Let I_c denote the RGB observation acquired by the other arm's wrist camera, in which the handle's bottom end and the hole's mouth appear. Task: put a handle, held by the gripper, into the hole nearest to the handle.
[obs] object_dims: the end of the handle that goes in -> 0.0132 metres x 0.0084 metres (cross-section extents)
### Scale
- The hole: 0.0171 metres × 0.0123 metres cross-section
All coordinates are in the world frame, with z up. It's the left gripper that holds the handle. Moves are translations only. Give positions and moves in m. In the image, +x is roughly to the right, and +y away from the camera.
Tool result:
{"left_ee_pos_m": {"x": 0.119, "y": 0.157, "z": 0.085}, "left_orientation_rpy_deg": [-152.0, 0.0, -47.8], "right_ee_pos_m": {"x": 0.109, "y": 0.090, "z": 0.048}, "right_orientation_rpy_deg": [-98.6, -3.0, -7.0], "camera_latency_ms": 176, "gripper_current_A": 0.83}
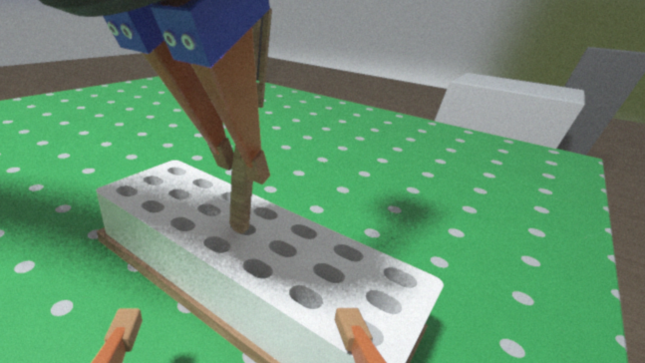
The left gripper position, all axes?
{"x": 0.119, "y": 0.157, "z": 0.085}
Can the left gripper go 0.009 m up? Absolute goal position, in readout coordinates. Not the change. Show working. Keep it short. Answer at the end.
Now at {"x": 0.119, "y": 0.157, "z": 0.085}
Move by {"x": 0.000, "y": 0.000, "z": 0.009}
x: 0.119 + 0.000 = 0.119
y: 0.157 + 0.000 = 0.157
z: 0.085 + 0.009 = 0.094
Answer: {"x": 0.119, "y": 0.157, "z": 0.094}
